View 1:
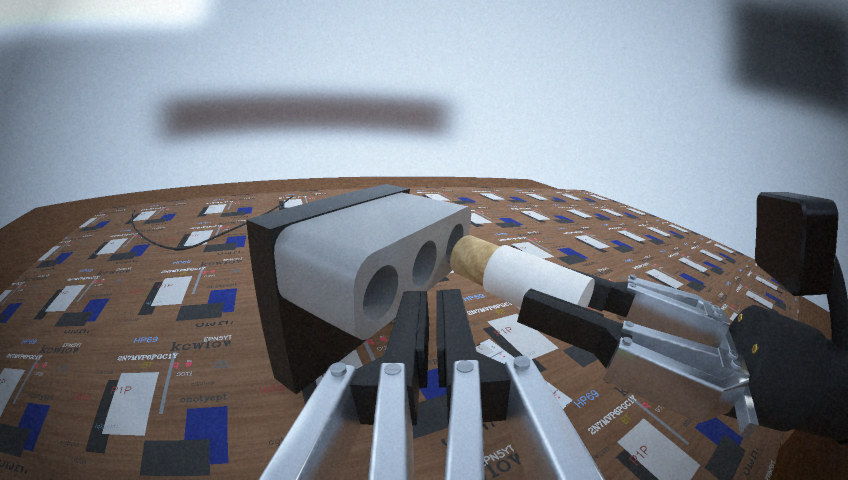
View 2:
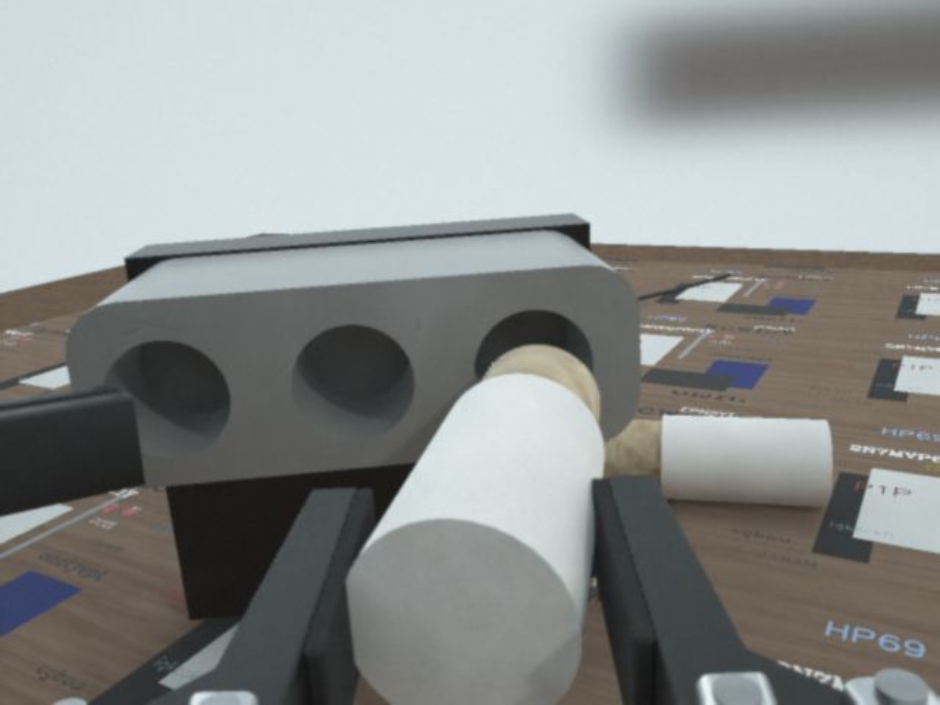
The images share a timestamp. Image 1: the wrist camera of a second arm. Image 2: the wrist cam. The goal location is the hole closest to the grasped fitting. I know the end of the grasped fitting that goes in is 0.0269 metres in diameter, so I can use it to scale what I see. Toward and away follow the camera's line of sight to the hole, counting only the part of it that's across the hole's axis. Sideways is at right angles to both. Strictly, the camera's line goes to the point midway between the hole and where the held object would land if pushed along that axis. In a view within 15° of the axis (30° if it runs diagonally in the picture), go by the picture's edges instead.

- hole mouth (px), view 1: [455, 243]
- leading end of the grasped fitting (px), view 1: [463, 254]
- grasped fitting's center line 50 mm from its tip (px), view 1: [528, 282]
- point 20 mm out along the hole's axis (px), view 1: [483, 251]
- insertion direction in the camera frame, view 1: [-0.87, -0.24, 0.42]
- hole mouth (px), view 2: [534, 368]
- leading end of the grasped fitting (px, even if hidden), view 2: [539, 401]
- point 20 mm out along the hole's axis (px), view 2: [550, 397]
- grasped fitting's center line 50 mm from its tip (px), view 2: [503, 502]
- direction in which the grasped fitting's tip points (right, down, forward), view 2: [0.20, -0.28, 0.94]
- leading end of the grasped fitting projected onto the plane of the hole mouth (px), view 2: [534, 392]
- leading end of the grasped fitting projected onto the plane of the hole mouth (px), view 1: [454, 251]
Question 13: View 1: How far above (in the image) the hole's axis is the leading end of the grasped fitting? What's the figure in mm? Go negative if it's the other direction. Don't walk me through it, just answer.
-5.3
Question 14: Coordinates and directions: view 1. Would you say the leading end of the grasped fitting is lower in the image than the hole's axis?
yes
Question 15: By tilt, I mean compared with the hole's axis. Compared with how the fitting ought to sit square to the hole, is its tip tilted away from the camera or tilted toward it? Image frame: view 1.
Away from the camera
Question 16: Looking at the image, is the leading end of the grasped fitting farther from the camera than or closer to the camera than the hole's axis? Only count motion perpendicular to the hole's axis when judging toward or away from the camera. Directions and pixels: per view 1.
farther
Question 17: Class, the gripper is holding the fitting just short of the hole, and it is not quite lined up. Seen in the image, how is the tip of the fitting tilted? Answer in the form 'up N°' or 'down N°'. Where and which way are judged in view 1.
up 6°
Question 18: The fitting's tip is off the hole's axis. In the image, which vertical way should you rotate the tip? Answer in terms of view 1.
Down
